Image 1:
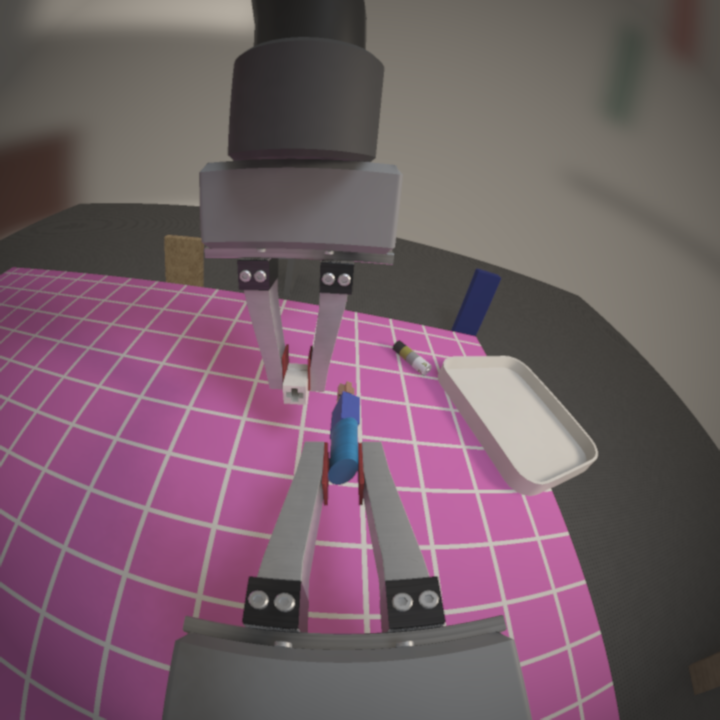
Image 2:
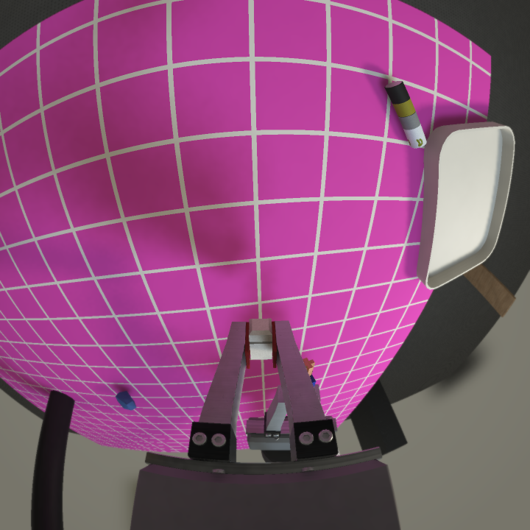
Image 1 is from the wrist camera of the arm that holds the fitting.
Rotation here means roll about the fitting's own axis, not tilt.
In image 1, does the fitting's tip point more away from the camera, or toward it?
Away
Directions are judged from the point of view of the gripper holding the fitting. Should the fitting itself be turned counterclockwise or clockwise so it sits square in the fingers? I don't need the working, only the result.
Counterclockwise
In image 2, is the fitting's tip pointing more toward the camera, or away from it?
Toward
